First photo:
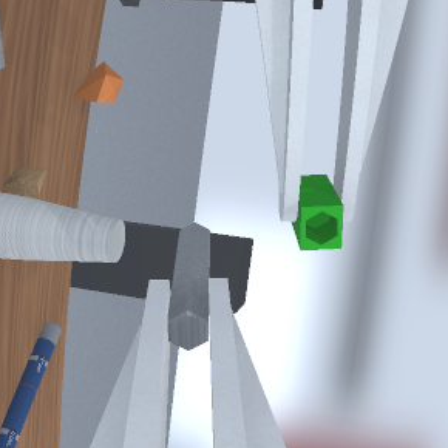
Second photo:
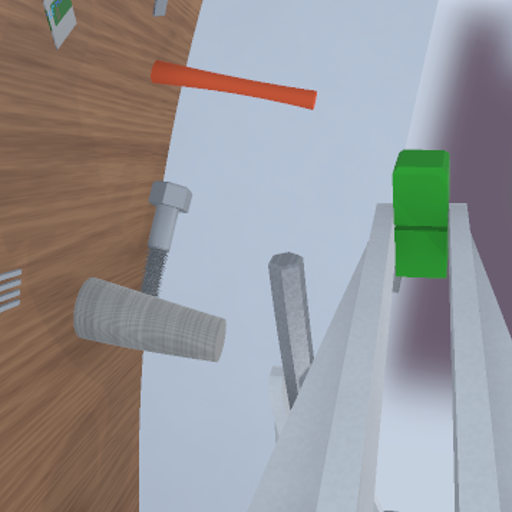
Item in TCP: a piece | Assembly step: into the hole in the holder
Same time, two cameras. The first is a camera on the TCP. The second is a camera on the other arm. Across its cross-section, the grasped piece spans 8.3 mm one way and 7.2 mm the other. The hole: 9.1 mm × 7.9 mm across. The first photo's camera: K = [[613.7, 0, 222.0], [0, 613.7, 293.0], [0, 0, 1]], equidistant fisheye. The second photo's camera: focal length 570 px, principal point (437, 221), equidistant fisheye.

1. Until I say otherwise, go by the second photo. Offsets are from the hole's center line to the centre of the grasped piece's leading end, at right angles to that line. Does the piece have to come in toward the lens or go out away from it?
in
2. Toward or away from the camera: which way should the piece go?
Toward the camera
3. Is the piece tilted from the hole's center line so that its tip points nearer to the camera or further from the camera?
further
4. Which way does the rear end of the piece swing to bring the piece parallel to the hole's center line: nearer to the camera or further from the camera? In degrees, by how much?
further, 3.0°
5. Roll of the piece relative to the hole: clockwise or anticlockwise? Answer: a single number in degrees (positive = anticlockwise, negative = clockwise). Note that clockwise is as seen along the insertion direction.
-2.3
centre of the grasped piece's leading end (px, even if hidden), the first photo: (195, 237)
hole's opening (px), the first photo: (321, 228)
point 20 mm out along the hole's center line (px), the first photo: (337, 266)
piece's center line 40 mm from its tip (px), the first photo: (188, 318)
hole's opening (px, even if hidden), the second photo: (423, 262)
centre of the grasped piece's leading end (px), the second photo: (285, 259)
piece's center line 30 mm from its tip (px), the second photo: (298, 364)
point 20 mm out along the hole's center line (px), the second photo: (423, 335)
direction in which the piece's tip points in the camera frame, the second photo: [0.02, -0.91, -0.41]
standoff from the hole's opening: 0.6 mm
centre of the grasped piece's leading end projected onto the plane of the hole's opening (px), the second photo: (285, 256)
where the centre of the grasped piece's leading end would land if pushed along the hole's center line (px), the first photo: (195, 236)
